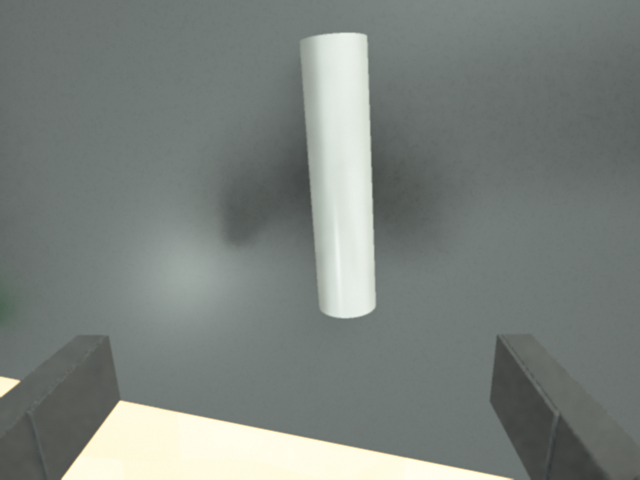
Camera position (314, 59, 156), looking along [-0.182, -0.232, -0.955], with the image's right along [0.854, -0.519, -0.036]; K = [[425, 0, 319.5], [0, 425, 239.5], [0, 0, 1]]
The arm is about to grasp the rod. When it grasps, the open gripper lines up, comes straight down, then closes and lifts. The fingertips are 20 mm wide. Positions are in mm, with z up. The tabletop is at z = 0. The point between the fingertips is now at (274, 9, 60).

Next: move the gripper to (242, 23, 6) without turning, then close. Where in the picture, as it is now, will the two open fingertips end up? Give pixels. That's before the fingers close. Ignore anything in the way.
(98, 296) and (349, 294)

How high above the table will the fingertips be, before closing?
6 mm

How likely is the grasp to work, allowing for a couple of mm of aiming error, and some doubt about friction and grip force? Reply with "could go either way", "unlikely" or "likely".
unlikely

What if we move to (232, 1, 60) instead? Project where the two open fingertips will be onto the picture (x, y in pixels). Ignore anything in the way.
(21, 451) and (365, 455)

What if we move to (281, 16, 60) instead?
(121, 336) and (509, 335)
